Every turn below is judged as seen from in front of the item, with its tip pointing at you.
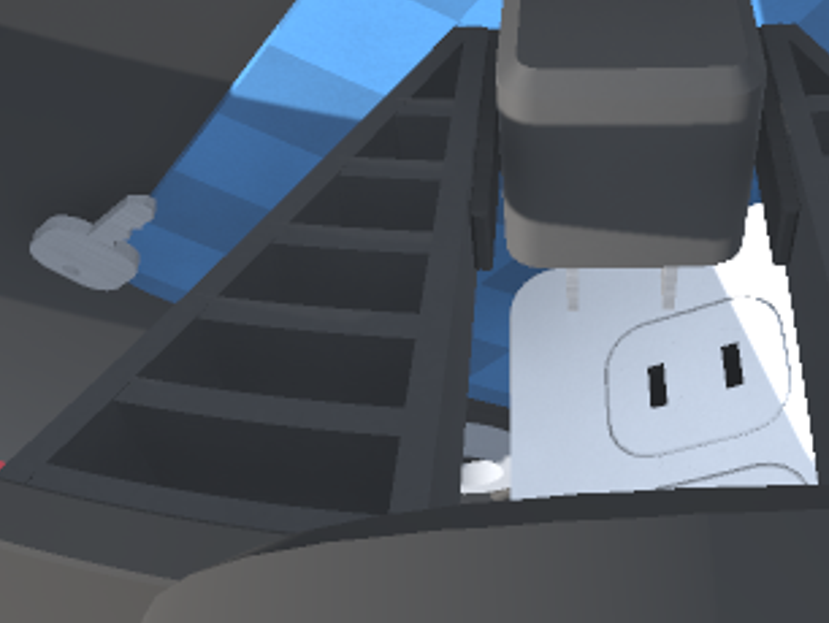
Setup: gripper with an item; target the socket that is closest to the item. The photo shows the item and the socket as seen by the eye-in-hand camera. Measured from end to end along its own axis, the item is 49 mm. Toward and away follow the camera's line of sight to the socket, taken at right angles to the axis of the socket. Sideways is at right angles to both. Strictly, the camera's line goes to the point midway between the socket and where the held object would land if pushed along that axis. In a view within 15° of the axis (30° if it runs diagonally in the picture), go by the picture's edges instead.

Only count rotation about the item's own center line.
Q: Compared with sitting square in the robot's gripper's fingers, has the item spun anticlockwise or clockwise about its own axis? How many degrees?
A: 0°
